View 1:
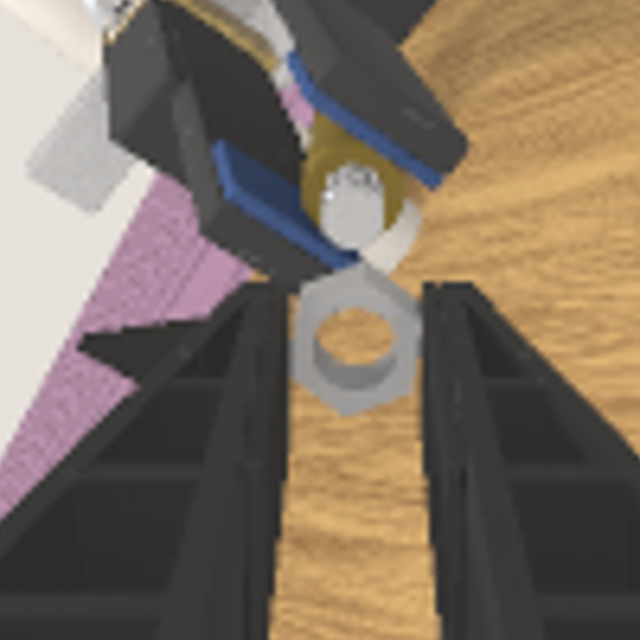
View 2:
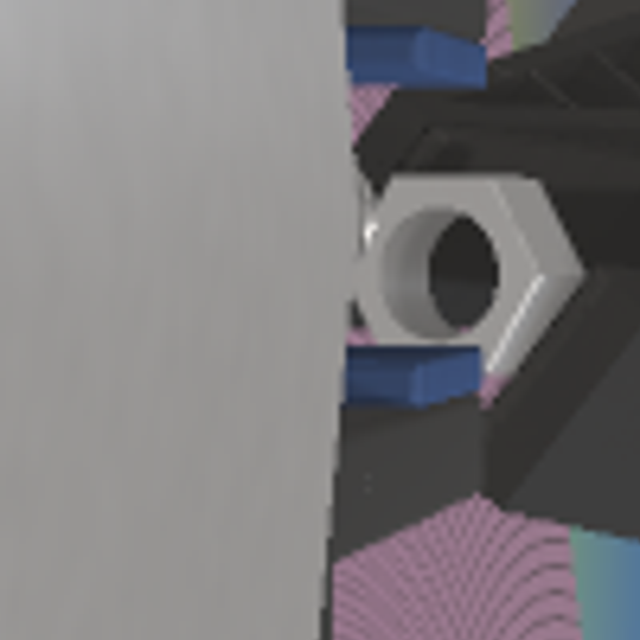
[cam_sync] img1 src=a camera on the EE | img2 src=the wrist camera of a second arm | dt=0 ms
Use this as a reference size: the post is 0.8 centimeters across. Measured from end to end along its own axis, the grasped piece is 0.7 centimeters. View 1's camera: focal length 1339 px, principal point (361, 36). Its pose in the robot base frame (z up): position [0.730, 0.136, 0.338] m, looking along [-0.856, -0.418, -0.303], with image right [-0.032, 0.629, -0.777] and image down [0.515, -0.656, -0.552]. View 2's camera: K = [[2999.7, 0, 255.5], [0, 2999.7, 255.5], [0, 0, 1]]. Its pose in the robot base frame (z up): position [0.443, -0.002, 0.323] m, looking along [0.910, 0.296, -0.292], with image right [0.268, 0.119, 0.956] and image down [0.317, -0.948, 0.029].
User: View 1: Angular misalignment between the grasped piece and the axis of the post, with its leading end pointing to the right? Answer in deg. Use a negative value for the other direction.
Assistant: 1

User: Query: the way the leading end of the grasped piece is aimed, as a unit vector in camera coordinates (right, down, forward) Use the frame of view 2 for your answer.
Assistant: [-0.51, -0.01, -0.86]

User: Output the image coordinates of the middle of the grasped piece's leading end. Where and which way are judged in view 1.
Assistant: (356, 326)

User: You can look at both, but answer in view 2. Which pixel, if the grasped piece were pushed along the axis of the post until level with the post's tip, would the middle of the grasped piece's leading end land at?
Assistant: (264, 279)

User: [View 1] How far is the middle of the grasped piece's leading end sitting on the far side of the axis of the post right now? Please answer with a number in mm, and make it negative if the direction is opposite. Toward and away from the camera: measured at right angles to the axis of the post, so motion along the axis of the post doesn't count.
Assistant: 5.1

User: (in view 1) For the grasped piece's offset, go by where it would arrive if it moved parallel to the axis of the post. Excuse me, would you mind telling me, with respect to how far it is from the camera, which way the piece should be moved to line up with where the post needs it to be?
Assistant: Nearer the camera

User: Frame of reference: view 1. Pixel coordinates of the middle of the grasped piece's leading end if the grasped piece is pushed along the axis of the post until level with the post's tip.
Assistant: (357, 260)

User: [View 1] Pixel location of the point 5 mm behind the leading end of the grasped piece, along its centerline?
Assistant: (355, 343)

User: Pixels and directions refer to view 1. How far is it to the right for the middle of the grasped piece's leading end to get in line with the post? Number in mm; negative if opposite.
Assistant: -0.6

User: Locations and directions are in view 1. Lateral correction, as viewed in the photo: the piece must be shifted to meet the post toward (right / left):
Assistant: Left

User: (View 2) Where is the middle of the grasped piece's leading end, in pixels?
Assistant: (438, 274)

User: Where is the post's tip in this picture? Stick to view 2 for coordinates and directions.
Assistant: (318, 216)

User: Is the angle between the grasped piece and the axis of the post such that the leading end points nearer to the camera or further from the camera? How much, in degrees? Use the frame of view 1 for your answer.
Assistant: 0°

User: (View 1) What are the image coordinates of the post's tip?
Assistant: (353, 220)

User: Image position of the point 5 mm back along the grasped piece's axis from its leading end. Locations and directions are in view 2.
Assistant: (473, 274)

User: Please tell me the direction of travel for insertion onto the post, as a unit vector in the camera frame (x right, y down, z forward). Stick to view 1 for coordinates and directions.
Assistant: [0.00, -0.14, 0.99]

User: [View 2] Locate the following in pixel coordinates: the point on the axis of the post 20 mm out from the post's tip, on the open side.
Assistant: (469, 217)

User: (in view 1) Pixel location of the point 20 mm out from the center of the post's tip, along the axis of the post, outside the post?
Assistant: (351, 271)

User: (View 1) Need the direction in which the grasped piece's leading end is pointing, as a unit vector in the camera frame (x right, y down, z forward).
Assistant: [0.02, -0.14, 0.99]

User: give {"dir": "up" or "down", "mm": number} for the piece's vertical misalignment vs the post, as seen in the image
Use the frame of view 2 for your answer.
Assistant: {"dir": "down", "mm": 3.6}

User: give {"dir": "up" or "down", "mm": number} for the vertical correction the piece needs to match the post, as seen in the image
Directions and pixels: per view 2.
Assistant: {"dir": "up", "mm": 3.6}

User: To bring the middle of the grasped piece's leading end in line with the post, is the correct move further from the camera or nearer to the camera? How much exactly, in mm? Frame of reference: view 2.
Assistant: Nearer, 3.7 mm

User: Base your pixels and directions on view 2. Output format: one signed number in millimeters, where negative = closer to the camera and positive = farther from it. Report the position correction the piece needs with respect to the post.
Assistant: -3.7
